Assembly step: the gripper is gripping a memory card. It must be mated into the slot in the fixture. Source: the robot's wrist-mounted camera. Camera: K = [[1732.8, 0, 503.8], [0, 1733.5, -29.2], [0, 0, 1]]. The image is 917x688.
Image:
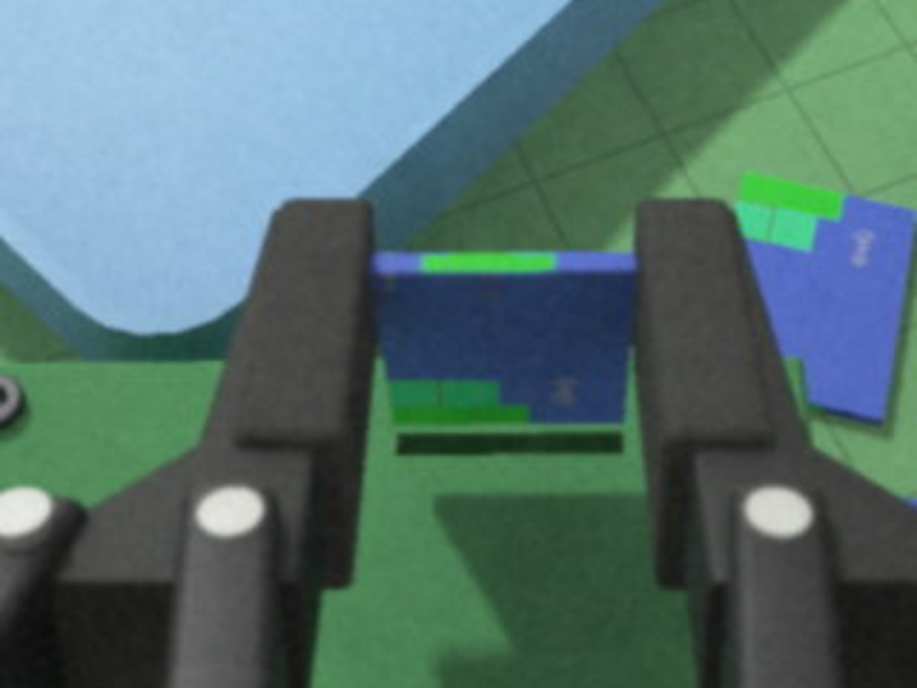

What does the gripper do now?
It's lined up and straight, so slide it straight in.
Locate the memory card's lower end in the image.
(508, 416)
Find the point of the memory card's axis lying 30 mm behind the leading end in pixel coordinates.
(503, 273)
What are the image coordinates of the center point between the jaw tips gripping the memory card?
(504, 269)
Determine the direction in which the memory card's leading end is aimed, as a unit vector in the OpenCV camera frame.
[0.02, 0.63, 0.78]
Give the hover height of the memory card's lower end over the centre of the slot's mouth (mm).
7 mm
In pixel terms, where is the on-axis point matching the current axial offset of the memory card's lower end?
(508, 415)
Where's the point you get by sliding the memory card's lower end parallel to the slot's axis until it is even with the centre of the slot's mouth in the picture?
(510, 444)
